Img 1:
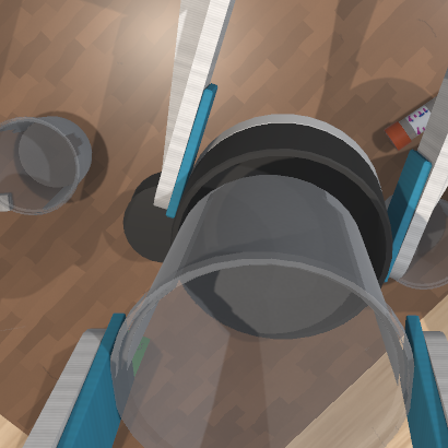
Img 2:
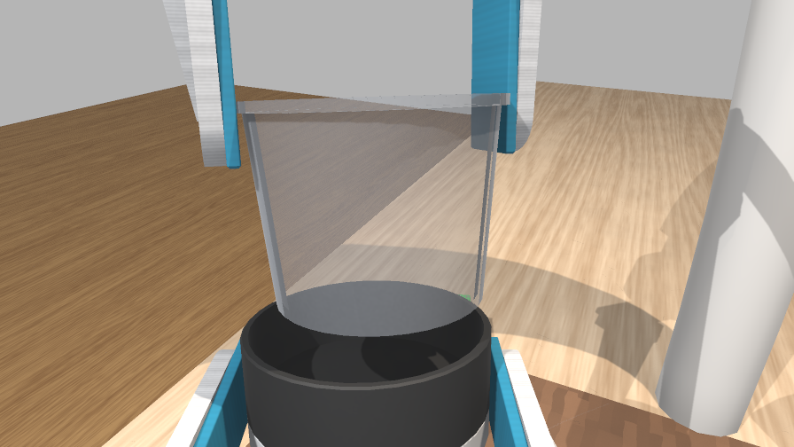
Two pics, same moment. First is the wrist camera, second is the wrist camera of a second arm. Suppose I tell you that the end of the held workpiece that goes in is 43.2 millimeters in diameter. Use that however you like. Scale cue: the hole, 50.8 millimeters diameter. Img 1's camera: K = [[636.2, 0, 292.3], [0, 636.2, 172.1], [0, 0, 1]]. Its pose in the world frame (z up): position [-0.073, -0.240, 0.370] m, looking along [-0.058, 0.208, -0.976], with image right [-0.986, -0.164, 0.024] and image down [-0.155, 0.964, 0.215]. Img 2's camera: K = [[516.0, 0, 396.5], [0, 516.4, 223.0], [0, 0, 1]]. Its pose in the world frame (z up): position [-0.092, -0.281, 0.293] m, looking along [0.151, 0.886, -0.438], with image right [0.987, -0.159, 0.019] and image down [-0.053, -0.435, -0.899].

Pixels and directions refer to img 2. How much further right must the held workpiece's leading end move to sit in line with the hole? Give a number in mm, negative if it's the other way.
-3.0

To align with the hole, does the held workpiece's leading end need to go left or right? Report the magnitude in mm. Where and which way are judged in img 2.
Left, 3.0 mm

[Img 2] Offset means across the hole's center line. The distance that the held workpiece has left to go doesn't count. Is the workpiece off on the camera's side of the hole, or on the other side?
the camera's side

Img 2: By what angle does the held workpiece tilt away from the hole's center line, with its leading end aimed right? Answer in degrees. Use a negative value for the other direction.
+0.8
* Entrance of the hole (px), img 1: (281, 251)
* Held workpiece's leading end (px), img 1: (270, 259)
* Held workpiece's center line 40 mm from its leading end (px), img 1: (262, 386)
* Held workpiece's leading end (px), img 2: (380, 291)
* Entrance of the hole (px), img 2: (367, 321)
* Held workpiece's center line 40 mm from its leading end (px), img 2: (372, 98)
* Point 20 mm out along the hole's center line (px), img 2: (364, 233)
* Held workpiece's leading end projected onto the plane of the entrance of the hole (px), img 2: (381, 324)
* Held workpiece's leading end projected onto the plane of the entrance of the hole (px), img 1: (271, 242)

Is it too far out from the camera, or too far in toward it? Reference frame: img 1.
Too far in toward the camera, 2.5 mm.

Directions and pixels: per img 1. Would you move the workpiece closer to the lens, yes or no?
No
